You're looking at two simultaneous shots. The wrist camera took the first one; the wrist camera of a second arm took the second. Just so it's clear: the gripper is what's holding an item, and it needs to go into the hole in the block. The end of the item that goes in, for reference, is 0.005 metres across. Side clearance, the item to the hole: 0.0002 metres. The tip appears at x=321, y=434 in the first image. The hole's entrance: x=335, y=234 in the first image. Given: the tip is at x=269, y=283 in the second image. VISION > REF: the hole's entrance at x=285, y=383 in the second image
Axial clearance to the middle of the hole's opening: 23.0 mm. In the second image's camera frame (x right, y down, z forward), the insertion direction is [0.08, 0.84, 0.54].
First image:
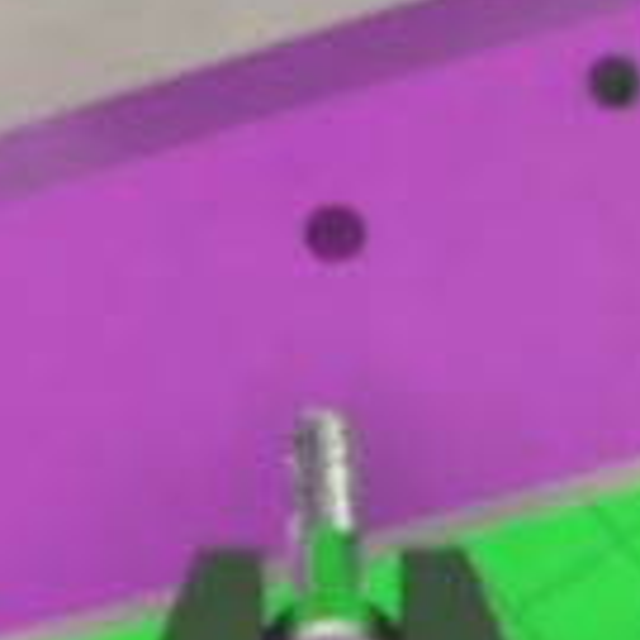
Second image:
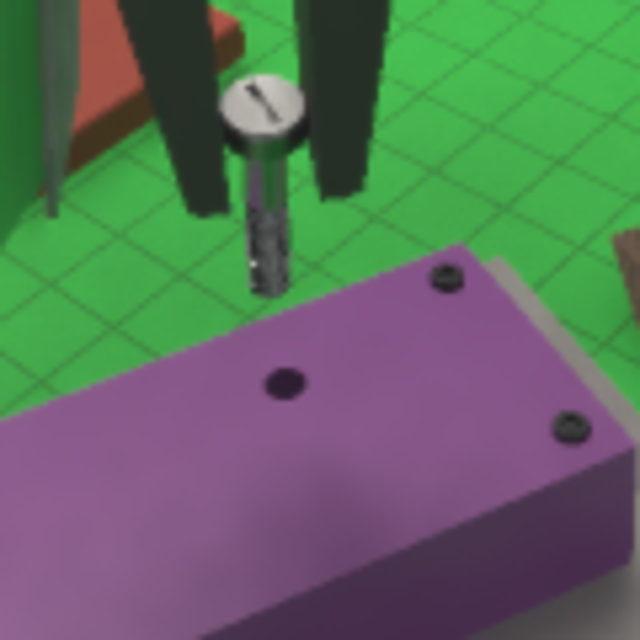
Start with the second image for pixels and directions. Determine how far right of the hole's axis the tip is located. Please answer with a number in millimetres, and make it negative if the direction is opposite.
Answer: -1
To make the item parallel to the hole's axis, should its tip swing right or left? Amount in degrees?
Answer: Right, 2°
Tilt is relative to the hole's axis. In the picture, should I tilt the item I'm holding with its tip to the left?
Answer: No
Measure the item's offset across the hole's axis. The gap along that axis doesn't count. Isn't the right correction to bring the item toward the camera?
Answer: No
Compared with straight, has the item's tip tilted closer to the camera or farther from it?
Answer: Farther from the camera.
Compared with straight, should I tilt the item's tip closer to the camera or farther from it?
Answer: Closer to the camera.
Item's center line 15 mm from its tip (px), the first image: x=327, y=557
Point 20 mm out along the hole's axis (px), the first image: x=336, y=335
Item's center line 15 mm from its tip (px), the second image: x=266, y=192
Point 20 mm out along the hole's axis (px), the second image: x=273, y=261
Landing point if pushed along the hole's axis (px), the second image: x=283, y=426
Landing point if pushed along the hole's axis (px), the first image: x=321, y=308
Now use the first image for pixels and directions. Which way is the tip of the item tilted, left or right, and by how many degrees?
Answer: Left, 2 degrees
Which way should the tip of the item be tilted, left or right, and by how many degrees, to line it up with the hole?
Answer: Right, 2 degrees
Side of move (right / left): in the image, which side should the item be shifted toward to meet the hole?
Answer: Right
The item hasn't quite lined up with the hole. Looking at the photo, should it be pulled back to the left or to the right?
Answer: It should be pulled back to the right.
